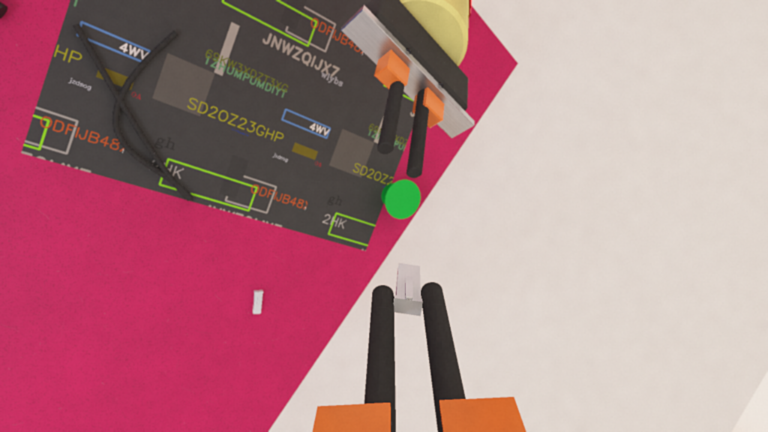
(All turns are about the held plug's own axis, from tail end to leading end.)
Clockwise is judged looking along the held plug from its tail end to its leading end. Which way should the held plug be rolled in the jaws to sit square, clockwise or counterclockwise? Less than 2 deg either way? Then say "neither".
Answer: Counterclockwise

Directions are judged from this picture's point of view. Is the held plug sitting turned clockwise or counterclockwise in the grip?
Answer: Clockwise
